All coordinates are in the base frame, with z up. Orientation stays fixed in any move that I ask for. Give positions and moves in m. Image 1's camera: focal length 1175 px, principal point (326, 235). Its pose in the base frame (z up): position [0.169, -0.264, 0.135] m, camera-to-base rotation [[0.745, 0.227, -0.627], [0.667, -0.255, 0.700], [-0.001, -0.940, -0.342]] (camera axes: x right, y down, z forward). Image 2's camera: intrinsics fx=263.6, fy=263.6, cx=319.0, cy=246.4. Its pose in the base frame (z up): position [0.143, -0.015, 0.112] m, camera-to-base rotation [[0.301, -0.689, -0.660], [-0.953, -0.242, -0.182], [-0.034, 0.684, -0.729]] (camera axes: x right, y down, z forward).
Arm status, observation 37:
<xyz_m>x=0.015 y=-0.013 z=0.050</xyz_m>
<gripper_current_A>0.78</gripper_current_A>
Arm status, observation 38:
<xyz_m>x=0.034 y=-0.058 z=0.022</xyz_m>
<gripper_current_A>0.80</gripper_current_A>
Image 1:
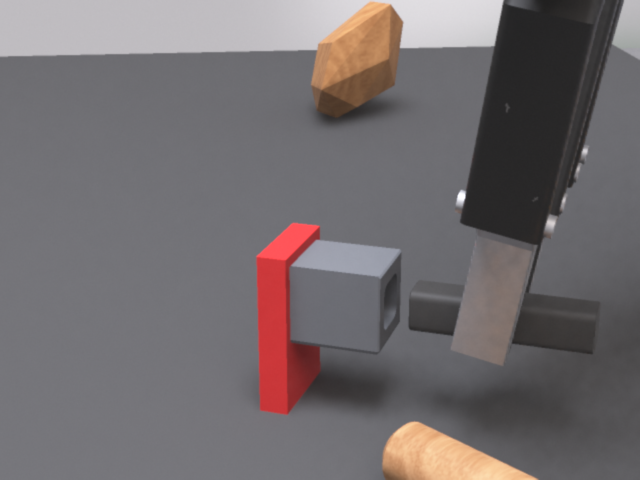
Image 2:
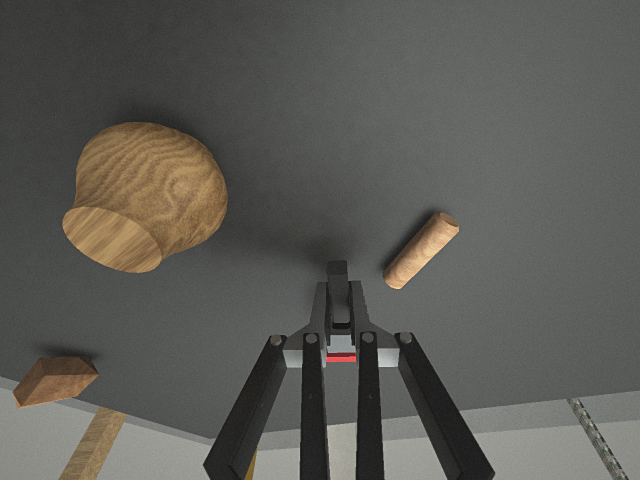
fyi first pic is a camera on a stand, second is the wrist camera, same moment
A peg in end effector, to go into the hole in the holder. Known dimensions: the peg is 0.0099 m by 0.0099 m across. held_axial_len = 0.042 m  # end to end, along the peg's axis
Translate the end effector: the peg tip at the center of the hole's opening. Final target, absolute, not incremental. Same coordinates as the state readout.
x=0.029 y=-0.060 z=0.022
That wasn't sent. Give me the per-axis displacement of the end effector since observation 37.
x=0.019 y=-0.045 z=-0.028
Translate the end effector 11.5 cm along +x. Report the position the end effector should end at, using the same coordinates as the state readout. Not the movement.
x=0.149 y=-0.058 z=0.022
